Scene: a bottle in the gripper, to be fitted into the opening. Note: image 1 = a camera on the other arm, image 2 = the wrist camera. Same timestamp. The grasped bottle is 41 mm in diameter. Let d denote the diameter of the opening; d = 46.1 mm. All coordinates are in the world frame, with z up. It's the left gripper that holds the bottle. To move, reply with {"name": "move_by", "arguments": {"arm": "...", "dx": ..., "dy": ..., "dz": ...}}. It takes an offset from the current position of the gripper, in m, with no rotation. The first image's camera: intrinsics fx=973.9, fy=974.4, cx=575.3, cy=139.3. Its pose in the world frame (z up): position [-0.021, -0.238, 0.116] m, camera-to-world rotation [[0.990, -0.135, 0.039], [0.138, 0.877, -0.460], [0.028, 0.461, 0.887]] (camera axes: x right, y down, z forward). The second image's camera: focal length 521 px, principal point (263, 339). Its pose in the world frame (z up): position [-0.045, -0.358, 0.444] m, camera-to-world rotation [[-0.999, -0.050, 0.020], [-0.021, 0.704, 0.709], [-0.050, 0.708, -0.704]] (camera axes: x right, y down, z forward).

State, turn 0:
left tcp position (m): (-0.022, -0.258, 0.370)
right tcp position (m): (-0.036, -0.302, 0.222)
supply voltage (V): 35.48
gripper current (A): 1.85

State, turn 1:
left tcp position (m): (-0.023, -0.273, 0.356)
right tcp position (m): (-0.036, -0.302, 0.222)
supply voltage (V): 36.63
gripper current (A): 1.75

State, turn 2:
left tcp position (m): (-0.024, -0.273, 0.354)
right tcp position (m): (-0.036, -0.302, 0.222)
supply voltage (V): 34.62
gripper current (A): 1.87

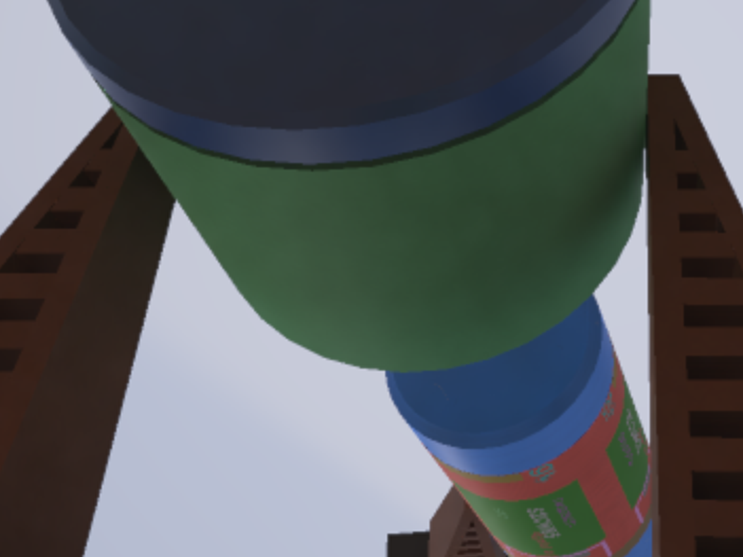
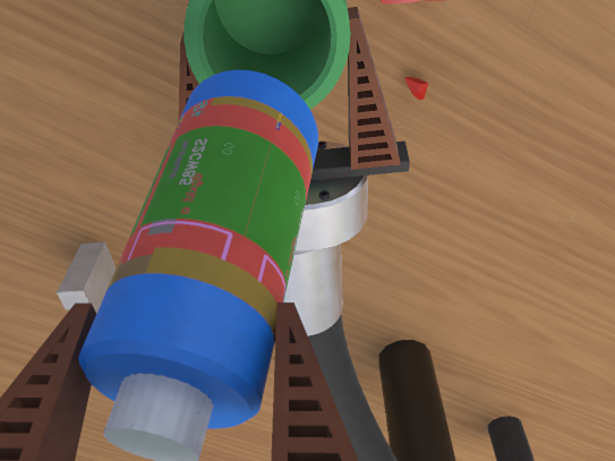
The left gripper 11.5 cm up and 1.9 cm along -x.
{"name": "move_by", "arguments": {"arm": "left", "dx": -0.019, "dy": 0.000, "dz": 0.115}}
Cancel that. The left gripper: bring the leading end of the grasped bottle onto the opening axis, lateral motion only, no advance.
{"name": "move_by", "arguments": {"arm": "left", "dx": -0.003, "dy": -0.002, "dz": 0.000}}
